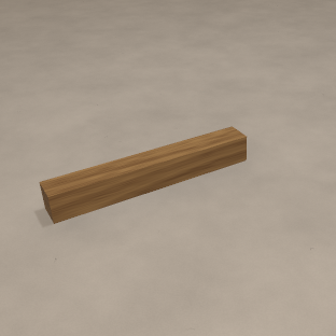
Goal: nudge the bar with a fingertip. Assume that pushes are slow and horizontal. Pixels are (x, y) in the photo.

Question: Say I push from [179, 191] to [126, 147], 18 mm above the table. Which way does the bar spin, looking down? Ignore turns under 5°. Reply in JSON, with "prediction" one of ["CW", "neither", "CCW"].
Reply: {"prediction": "CW"}
